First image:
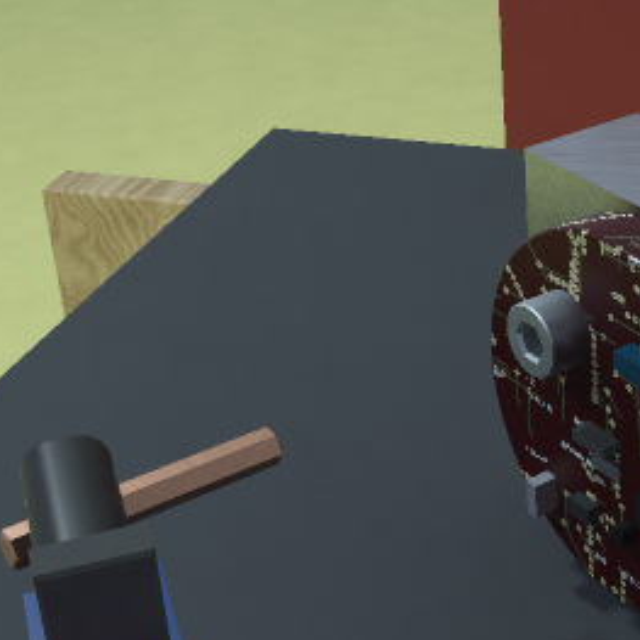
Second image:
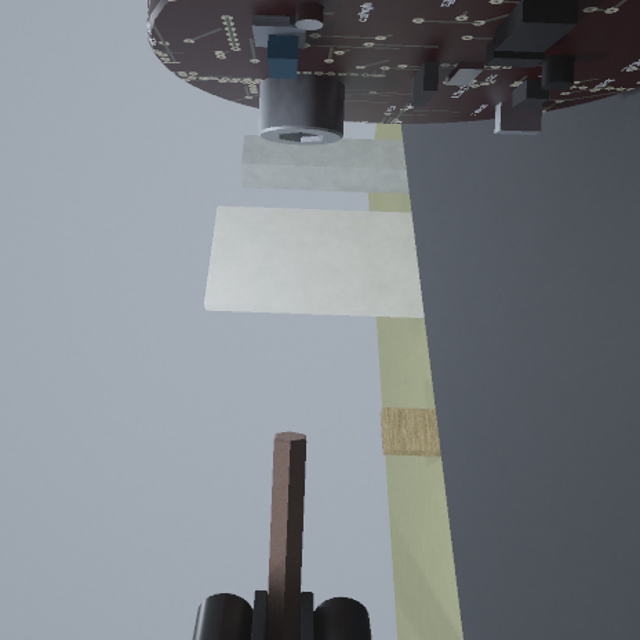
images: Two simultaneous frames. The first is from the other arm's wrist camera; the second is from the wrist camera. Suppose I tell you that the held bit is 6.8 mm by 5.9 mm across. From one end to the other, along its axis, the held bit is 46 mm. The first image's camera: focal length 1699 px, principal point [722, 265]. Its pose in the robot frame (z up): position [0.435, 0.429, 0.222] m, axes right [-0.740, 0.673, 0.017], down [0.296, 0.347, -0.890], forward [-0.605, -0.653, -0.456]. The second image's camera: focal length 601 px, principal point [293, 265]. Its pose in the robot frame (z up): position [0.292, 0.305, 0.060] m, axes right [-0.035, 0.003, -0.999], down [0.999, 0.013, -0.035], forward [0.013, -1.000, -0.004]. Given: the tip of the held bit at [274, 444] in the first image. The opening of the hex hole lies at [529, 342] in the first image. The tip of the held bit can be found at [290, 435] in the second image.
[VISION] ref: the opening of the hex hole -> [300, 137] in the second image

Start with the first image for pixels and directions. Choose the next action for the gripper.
It's lined up and straight, so guide it straight in.
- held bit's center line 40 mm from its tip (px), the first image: [47, 535]
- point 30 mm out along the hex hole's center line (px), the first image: [395, 395]
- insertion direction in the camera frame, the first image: [0.74, -0.30, 0.60]
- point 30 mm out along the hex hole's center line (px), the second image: [294, 302]
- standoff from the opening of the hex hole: 54.5 mm
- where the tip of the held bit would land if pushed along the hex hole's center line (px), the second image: [300, 137]
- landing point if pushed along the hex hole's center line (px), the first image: [529, 342]
